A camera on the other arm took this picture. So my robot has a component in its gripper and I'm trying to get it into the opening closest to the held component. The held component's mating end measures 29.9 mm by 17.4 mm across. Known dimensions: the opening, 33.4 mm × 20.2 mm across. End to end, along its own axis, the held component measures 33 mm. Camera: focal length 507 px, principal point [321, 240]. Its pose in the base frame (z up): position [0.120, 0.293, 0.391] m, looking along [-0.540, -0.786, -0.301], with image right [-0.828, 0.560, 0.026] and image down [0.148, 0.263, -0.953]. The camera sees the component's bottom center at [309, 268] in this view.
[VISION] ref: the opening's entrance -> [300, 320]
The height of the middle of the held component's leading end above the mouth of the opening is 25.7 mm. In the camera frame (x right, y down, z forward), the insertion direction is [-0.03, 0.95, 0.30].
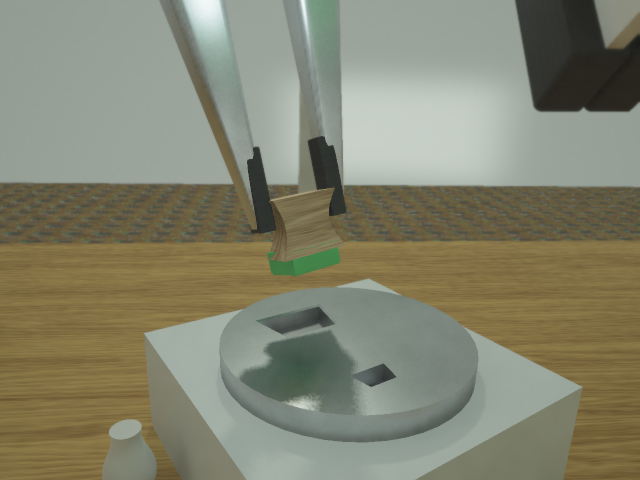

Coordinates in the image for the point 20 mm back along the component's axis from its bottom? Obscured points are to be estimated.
[300, 224]
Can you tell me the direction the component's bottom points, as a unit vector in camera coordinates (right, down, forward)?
[0.19, 0.97, 0.13]
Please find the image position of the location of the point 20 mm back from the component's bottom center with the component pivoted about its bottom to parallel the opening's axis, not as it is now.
[310, 224]
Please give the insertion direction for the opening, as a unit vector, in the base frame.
[0.00, 0.00, -1.00]
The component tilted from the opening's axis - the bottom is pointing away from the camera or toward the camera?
toward
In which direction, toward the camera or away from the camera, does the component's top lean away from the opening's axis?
away
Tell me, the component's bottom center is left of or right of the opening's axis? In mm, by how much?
right, 3.6 mm
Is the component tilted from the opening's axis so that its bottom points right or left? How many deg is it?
right, 12°
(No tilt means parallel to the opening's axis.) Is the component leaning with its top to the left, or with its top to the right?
Top to the left
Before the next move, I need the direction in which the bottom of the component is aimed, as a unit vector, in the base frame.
[-0.09, 0.26, -0.96]
